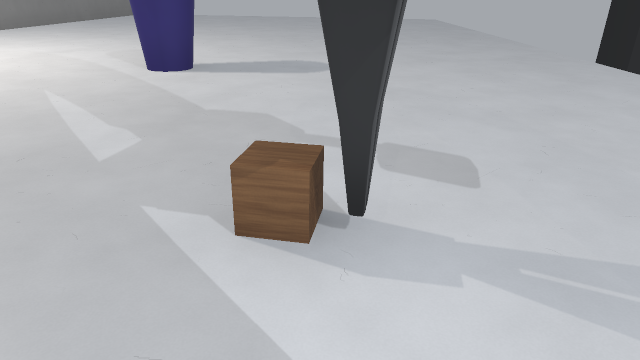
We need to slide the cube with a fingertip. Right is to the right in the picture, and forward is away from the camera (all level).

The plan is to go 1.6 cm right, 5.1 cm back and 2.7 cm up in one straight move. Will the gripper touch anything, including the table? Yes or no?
No
